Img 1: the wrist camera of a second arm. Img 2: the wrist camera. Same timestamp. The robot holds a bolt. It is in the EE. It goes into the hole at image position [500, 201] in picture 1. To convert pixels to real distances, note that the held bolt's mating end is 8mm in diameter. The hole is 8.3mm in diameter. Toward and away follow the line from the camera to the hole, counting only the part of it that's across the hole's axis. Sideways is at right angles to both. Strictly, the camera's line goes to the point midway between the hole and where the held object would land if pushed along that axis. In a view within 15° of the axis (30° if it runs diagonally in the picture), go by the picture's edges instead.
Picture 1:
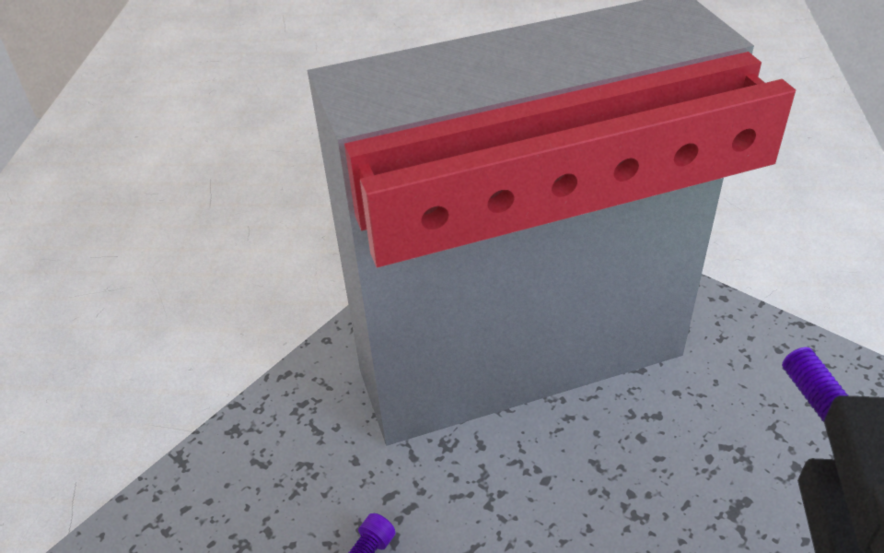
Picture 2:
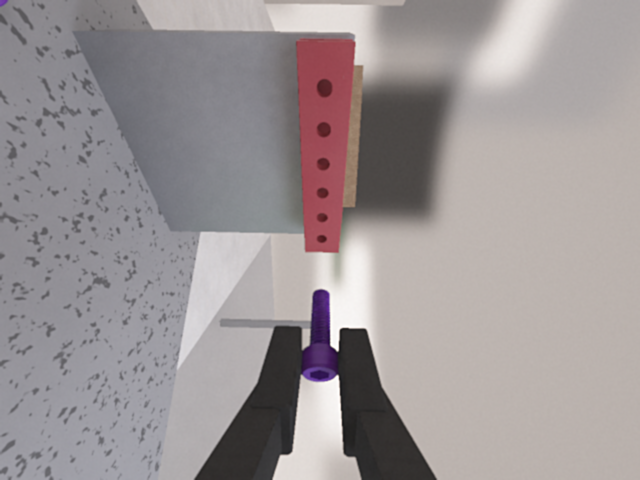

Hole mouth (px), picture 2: [323, 129]
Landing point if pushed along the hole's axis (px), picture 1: [632, 166]

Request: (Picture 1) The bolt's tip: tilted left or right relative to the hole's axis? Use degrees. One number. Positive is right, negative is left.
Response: 3
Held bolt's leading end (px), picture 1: [796, 358]
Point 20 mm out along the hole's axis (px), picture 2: [323, 142]
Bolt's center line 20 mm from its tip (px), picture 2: [320, 337]
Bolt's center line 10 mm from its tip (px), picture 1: [821, 390]
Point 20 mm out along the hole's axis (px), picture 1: [527, 243]
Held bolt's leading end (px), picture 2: [321, 294]
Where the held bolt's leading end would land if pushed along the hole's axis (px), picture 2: [323, 195]

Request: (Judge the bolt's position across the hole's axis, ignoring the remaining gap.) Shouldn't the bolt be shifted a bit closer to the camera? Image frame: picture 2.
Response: Yes

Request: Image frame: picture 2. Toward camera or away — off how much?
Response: 42 mm away from the camera.
